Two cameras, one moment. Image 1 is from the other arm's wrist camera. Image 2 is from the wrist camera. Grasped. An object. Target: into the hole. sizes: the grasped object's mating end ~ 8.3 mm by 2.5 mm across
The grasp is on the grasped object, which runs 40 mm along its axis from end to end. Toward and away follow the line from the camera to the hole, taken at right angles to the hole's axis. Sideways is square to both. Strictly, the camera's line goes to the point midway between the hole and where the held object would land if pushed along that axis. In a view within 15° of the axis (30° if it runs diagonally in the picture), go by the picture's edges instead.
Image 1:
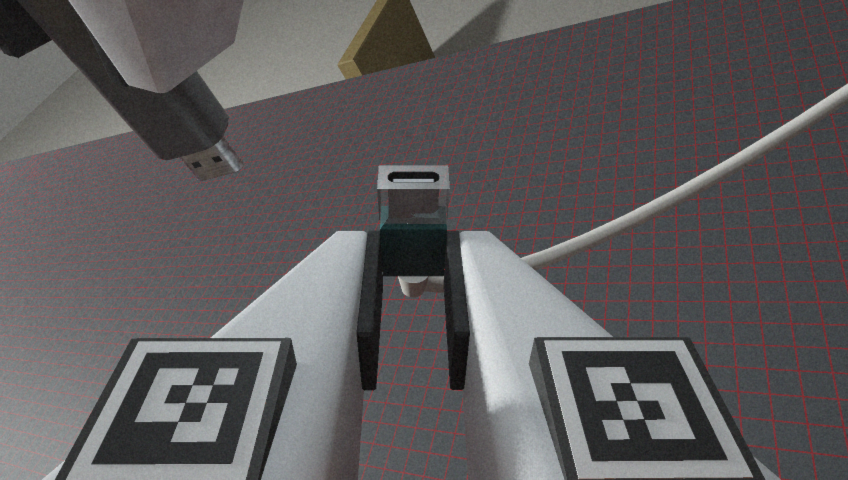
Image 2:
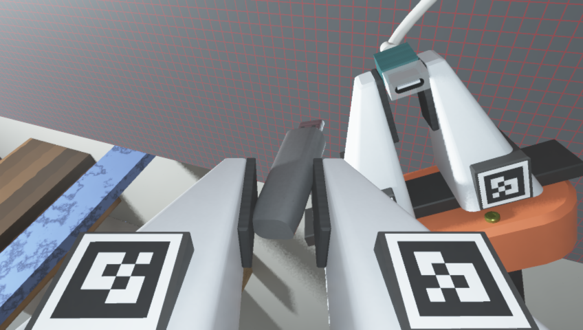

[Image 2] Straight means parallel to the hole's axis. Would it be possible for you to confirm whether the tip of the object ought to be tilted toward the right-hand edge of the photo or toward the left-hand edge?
It ought to be tilted toward the left-hand edge.
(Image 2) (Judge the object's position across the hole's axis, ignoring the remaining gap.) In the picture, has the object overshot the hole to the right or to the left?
It has overshot to the left.
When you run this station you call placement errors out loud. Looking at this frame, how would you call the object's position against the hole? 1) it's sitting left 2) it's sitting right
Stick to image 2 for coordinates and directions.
1
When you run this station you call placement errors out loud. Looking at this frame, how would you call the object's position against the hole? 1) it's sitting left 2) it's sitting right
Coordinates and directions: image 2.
1
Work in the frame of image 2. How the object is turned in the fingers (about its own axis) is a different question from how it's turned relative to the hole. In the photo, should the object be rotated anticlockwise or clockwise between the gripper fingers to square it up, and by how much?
It should be rotated 23° clockwise between the fingers.
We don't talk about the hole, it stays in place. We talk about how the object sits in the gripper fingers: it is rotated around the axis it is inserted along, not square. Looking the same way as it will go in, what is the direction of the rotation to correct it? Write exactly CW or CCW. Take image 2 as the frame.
CW
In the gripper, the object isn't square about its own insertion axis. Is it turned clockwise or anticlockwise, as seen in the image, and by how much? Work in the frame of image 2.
anticlockwise, 23°
